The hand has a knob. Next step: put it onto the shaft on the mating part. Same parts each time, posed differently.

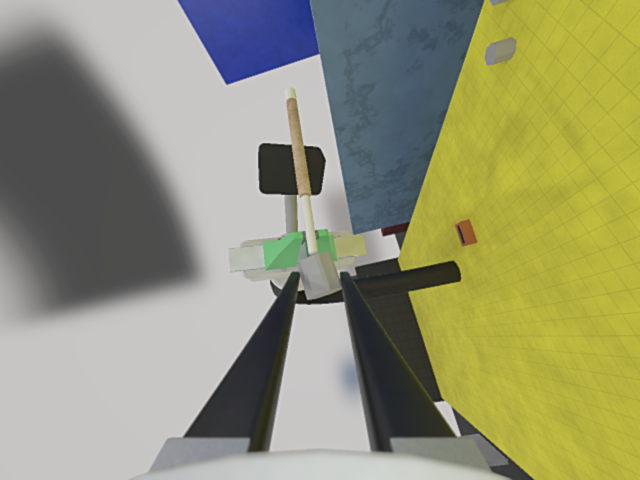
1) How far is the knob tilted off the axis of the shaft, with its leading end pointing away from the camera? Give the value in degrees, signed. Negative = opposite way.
-1
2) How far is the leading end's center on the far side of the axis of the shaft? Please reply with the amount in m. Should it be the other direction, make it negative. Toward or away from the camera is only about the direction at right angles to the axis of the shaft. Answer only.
0.000
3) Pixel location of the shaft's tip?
(313, 254)
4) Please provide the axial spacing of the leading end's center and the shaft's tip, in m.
0.003 m

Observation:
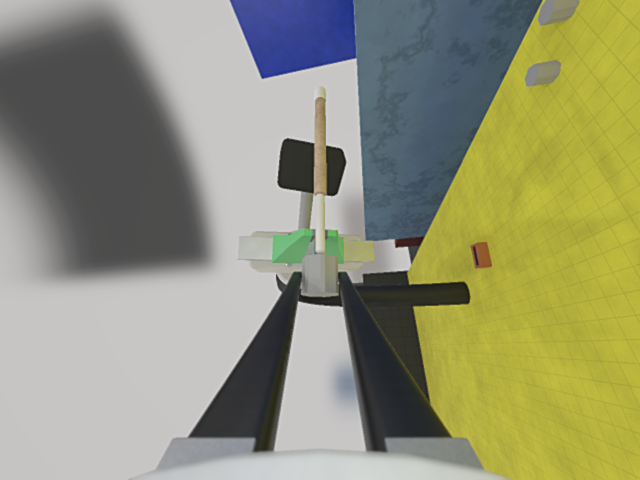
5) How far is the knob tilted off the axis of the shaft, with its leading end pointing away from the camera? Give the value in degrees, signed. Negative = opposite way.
0
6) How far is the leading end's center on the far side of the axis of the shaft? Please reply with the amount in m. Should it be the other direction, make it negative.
0.000
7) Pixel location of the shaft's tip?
(320, 253)
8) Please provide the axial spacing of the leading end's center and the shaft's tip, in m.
0.003 m

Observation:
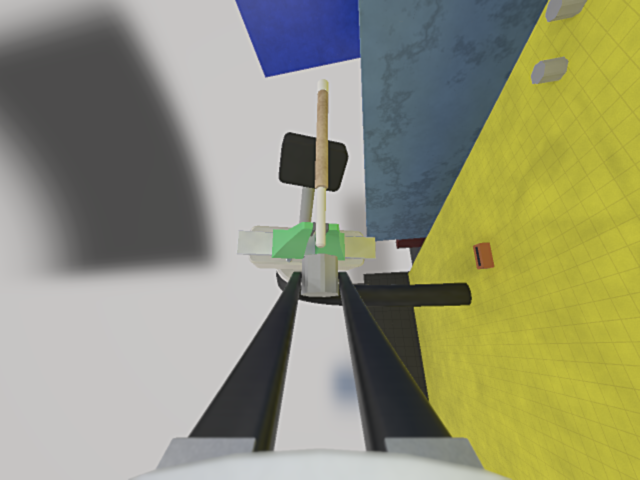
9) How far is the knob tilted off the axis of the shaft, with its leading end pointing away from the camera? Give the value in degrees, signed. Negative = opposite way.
0
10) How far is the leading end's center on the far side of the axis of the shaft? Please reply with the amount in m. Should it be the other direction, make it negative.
0.004
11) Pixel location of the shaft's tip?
(320, 246)
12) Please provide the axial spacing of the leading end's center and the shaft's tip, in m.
0.006 m

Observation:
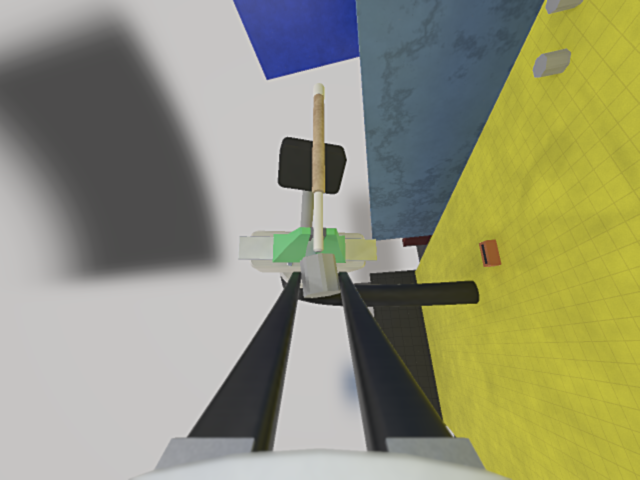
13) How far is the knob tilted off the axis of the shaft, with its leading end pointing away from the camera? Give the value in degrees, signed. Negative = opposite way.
0
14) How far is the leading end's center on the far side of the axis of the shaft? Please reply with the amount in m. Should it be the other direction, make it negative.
0.003
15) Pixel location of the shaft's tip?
(318, 251)
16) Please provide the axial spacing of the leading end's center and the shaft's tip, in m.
0.004 m

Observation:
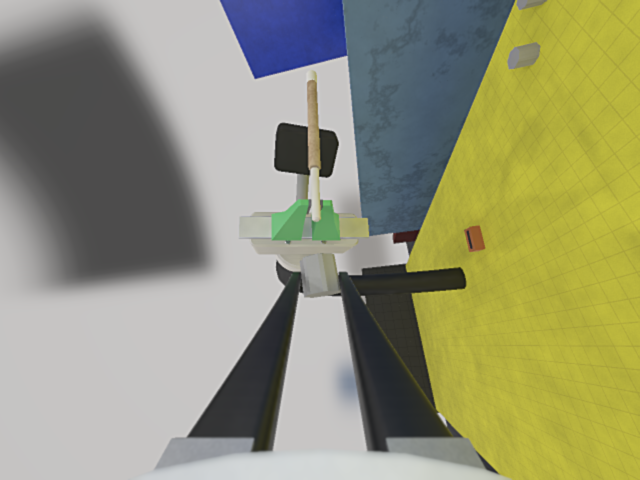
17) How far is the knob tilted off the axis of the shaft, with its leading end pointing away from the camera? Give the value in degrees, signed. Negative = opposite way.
0
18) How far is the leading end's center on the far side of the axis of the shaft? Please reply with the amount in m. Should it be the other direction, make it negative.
-0.003
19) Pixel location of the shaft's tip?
(316, 220)
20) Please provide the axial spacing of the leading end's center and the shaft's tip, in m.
0.027 m

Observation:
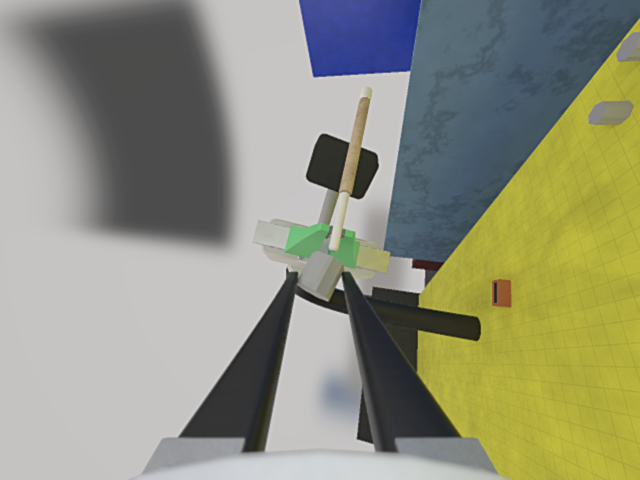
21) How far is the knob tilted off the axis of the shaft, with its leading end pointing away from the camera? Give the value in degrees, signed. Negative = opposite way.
0
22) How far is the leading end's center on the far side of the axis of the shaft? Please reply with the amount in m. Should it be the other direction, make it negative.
0.004
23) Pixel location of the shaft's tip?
(332, 250)
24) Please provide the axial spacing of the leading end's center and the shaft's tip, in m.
0.005 m

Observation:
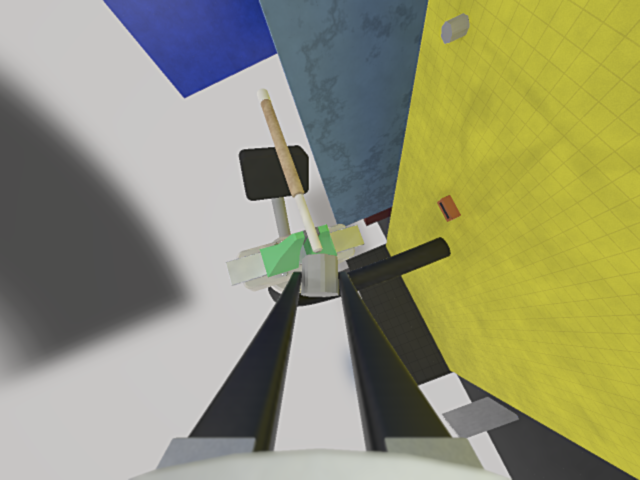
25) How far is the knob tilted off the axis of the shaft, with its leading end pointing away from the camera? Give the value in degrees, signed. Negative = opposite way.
2
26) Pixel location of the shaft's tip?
(318, 251)
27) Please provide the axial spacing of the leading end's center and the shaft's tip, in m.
0.004 m

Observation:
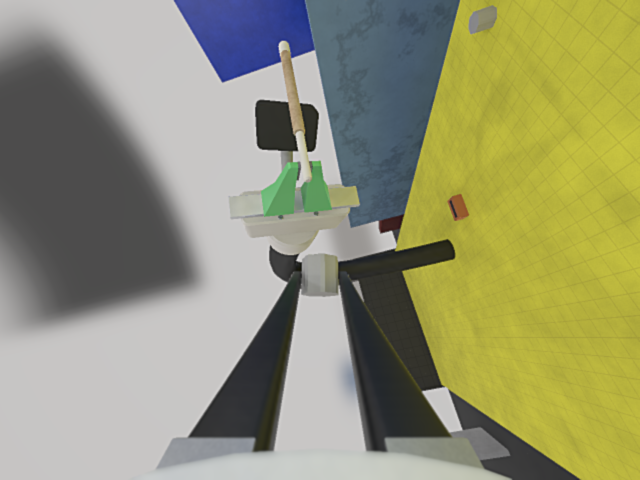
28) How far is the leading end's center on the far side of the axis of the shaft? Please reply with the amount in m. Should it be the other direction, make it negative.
0.004
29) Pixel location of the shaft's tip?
(308, 180)
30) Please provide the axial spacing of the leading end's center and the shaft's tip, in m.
0.053 m
